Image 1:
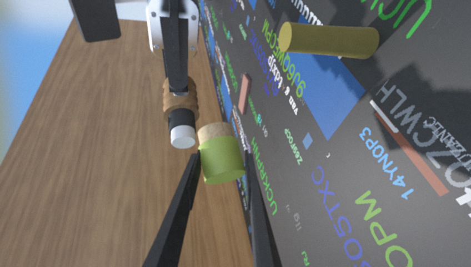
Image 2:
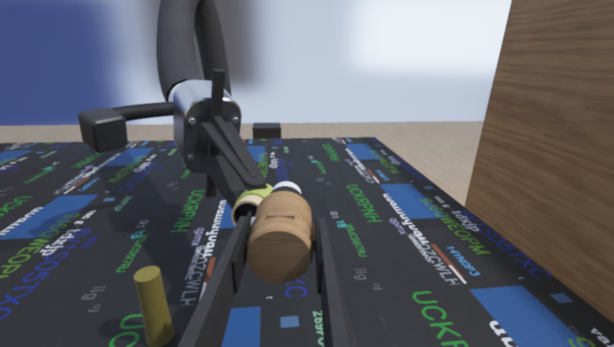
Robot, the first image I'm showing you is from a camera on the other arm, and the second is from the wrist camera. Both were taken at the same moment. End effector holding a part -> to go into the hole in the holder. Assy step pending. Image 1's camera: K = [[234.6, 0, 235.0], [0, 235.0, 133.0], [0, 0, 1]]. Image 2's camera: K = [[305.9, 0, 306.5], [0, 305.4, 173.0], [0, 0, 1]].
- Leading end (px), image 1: (183,142)
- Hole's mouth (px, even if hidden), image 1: (214,130)
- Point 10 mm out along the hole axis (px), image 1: (211,116)
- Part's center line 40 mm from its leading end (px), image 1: (180,99)
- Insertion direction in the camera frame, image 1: [0.25, 0.88, -0.40]
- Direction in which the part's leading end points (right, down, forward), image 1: [0.18, 0.83, -0.53]
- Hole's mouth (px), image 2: (248,217)
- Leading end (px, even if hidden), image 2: (286,194)
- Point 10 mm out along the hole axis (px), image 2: (243,224)
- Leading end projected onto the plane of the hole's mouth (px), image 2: (288,191)
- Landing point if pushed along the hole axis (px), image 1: (184,149)
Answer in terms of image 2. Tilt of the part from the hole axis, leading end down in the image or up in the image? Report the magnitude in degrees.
Up, 6°
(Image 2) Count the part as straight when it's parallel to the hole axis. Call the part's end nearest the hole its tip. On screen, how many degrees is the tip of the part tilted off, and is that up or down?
6°, up
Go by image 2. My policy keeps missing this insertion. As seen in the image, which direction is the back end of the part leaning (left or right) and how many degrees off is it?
Right, 7 degrees
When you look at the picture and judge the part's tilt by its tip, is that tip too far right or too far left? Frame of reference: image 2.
The tip is too far left.
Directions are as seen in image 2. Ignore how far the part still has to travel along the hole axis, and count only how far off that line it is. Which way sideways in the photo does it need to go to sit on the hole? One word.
left
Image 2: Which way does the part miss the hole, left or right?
right
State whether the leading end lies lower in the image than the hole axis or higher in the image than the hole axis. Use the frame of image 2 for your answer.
Higher
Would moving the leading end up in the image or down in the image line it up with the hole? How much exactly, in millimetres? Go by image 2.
Down, 17.1 mm
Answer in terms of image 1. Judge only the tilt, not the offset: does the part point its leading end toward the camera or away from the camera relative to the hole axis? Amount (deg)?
Toward, 8°
